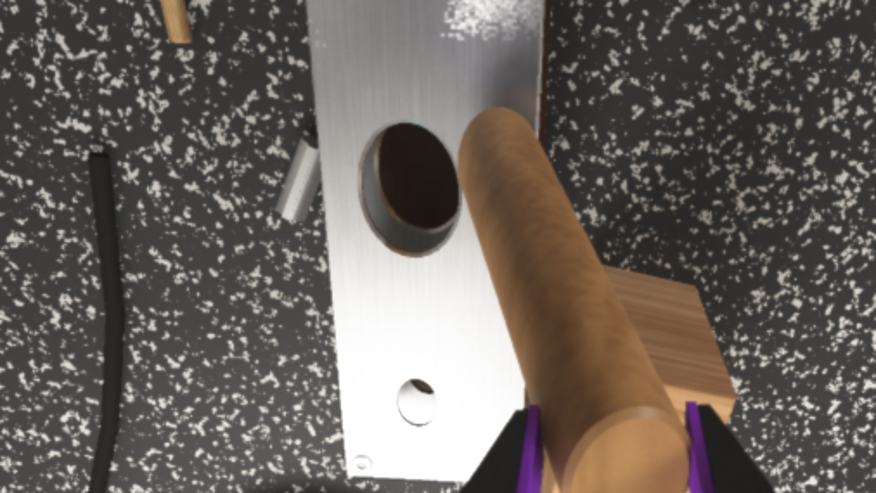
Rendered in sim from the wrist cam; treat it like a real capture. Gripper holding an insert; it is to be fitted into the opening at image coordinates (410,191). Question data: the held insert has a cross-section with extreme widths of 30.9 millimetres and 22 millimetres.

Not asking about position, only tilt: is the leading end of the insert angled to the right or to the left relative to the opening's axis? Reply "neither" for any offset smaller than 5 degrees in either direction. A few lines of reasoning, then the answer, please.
Leading end at (499, 165)
50 mm back along its center line: (540, 264)
If it were straight, that would be at (483, 220)
The difference has a component of 52.7 px to the right
At about 4.71 px/mm, that's 52.7 / 4.71 = 11.2 mm
Its rear end leans asin(11.2 / 50) = 13° that way, so its leading end points to the left
Answer: Left
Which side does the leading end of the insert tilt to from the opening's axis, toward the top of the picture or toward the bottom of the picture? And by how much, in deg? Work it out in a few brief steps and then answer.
Leading end at (499, 165)
50 mm back along its center line: (540, 264)
If it were straight, that would be at (483, 220)
The difference has a component of 48.0 px toward the bottom of the picture
At about 4.66 px/mm, that's 48.0 / 4.66 = 10.3 mm
Its rear end leans asin(10.3 / 50) = 12° that way, so its leading end points toward the top of the picture
Answer: Up, 12 degrees
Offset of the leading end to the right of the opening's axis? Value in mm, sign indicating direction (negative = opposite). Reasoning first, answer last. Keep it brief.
Leading end at (499, 165), opening at (410, 191)
Gap along the axis ≈ 9.9 mm
Pushed straight in, it lands at (502, 157)
Its miss has a component of 95.2 px to the right
Scale that way ≈ 3.7 px/mm
Offset = 95.2 / 3.7 = 25.7 mm
Answer: 25.7
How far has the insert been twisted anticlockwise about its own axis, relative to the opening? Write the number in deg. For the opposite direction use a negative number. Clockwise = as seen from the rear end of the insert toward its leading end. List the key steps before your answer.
Across its leading end, its midline runs from (462, 170) to (536, 161)
Matched to the opening, that would run from (462, 165) to (536, 166)
So it's rolled about 7° anticlockwise
Answer: 7
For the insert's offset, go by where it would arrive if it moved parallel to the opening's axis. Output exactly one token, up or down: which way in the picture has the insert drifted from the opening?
up
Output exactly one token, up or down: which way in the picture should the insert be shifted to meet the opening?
down
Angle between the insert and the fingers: 19 degrees
